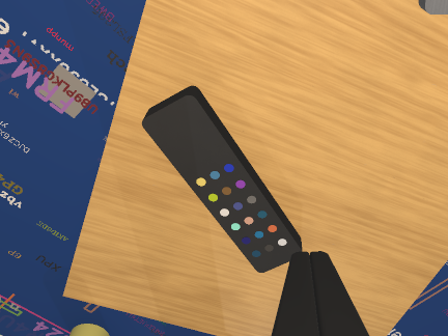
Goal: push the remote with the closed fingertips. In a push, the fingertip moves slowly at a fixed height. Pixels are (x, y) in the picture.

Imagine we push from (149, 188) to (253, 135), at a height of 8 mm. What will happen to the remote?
It slides, and turns clockwise by about 40° (seen from above).
